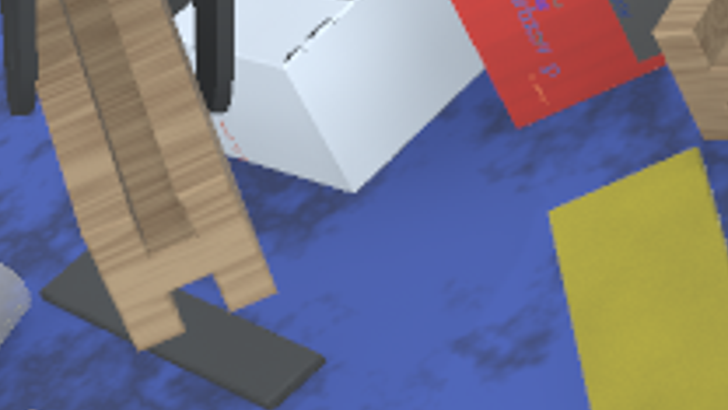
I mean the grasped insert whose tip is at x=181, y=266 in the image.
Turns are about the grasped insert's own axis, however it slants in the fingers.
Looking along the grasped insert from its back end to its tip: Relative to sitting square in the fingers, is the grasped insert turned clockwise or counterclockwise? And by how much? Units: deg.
25.9° clockwise
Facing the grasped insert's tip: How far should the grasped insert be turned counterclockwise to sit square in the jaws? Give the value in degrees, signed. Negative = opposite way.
-25.9
